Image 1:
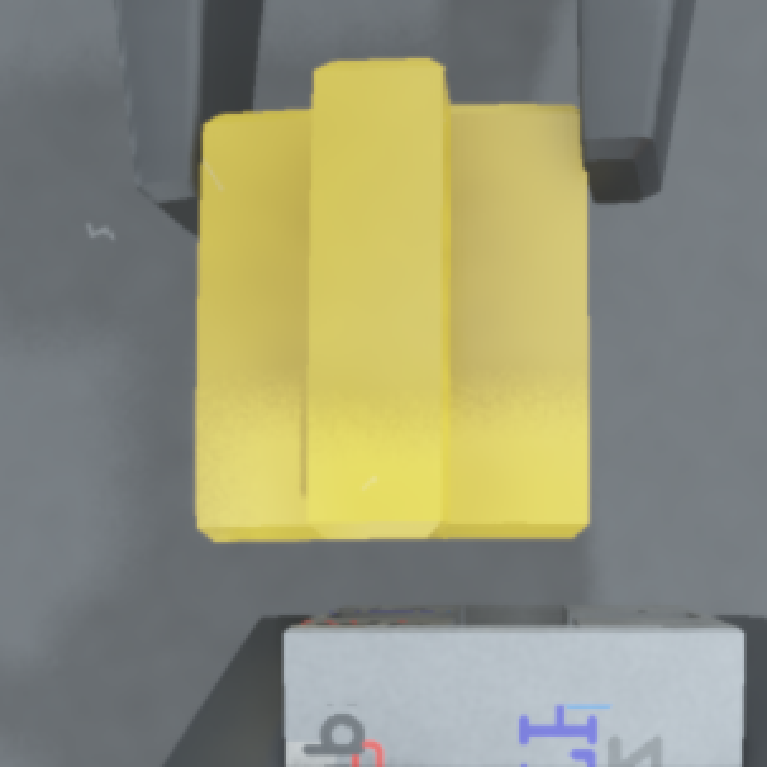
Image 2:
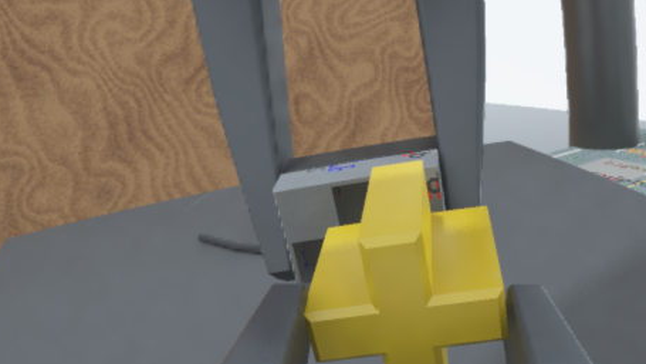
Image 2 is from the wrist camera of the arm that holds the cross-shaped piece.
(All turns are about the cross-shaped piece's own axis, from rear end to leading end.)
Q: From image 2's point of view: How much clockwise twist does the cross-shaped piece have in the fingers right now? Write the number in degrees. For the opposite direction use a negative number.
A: -9
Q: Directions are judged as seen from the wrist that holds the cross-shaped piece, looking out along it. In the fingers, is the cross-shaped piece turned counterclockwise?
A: yes
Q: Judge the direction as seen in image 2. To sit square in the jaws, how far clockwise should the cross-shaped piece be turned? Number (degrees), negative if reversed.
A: 9
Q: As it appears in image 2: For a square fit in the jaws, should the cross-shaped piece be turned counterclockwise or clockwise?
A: clockwise
